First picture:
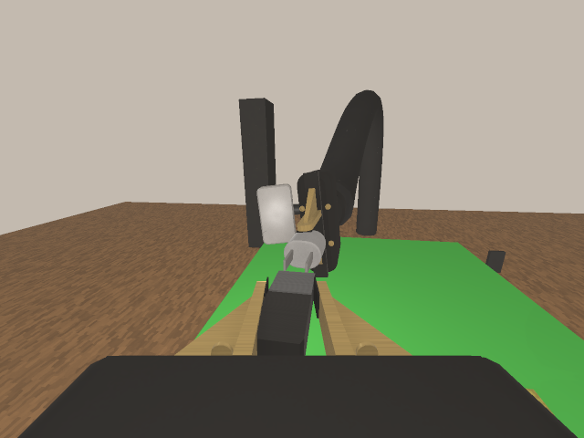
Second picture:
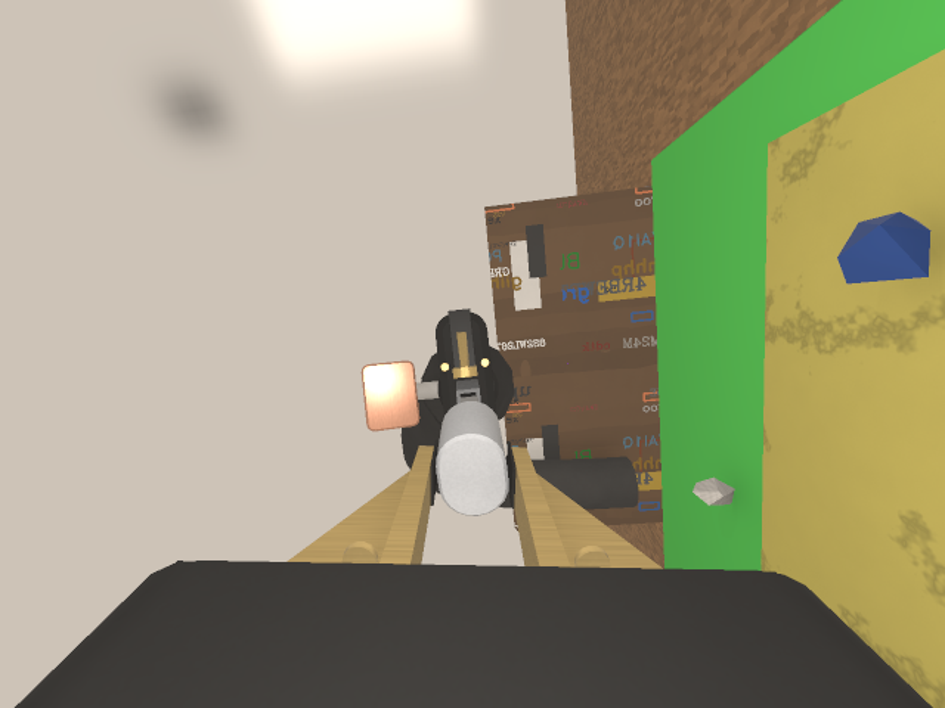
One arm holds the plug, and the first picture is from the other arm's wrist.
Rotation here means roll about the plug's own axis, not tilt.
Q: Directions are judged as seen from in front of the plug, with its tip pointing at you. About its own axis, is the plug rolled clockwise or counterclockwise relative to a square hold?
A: Clockwise
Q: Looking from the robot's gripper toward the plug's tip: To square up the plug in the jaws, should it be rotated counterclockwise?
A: No
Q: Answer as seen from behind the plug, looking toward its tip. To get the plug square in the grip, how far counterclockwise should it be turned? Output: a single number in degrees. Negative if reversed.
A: -8
